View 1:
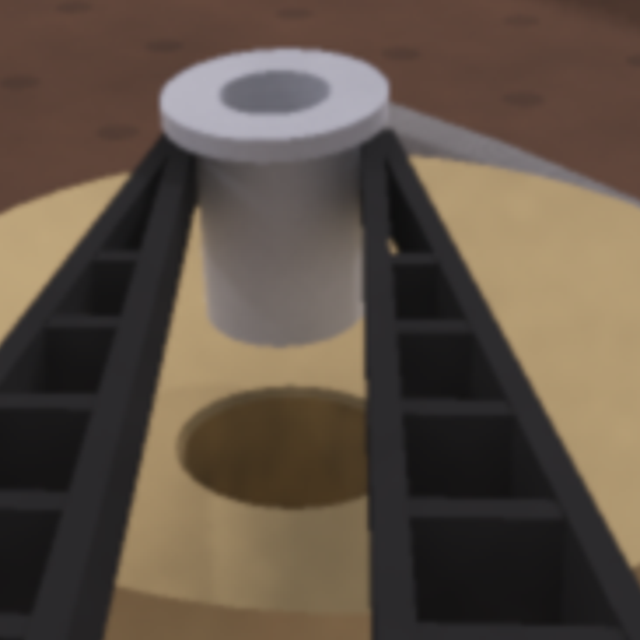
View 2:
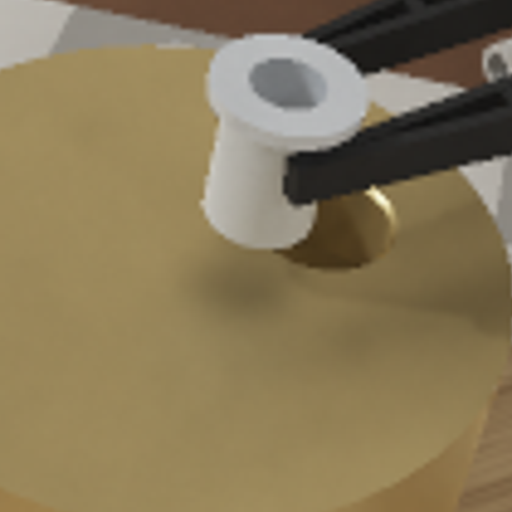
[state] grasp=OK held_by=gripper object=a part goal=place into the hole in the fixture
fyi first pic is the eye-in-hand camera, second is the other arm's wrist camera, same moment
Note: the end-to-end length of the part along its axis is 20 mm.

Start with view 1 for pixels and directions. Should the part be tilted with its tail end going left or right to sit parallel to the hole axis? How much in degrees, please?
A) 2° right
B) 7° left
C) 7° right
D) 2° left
A
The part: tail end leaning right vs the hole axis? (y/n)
no
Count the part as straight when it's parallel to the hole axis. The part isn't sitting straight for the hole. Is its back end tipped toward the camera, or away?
Toward
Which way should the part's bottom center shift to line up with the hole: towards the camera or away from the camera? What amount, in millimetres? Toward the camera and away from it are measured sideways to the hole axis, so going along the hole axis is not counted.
11.8 mm towards
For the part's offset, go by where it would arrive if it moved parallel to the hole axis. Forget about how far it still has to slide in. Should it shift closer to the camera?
Yes
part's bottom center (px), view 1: (285, 305)
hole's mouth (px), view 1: (292, 443)
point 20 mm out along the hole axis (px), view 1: (291, 222)
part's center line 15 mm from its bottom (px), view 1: (277, 149)
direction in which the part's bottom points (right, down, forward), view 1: [0.06, 0.91, 0.41]
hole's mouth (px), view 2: (324, 218)
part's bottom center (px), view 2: (258, 209)
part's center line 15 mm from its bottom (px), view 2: (280, 118)
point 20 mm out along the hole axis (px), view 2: (348, 99)
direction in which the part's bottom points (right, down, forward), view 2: [-0.14, 0.68, 0.72]
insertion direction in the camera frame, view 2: [-0.07, 0.70, 0.71]
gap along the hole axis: 6.8 mm
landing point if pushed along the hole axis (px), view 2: (252, 248)
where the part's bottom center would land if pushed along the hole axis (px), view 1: (286, 374)
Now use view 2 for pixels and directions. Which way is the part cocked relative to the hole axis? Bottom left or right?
left
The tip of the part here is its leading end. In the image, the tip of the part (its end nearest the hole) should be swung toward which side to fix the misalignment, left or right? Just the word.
right
